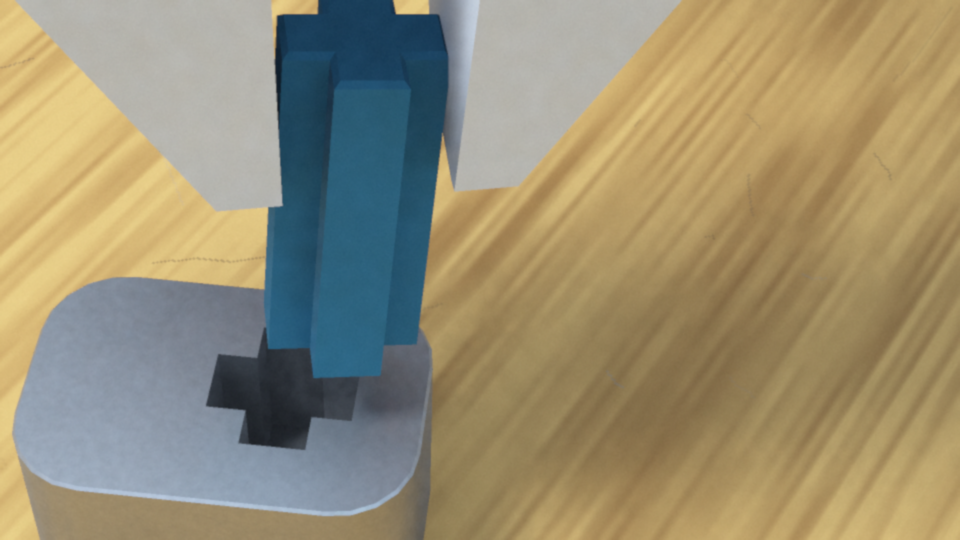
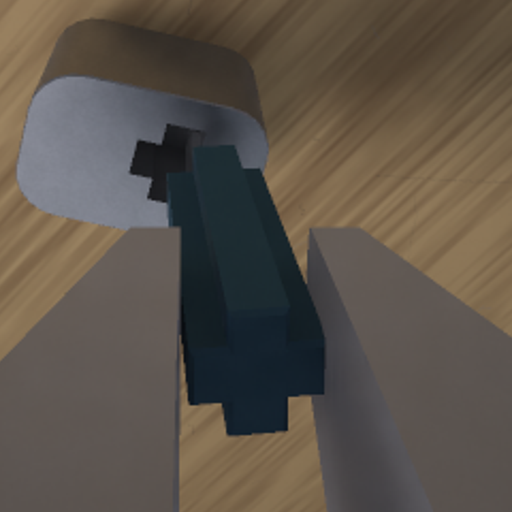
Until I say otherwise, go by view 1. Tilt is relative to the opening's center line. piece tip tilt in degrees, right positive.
-5

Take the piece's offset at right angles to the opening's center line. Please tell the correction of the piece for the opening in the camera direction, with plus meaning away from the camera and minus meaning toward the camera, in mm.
-1.6 mm

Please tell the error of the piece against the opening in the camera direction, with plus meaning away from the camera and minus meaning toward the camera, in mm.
+1.6 mm

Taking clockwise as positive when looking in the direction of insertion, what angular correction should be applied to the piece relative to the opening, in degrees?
14°

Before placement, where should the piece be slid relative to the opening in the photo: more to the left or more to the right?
It should be slid more to the left.

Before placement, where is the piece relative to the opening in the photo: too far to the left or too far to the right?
It's too far to the right.

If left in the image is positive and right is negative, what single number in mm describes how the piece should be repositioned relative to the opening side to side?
+6.5 mm

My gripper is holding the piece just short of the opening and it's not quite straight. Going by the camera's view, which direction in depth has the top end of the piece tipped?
Away from the camera
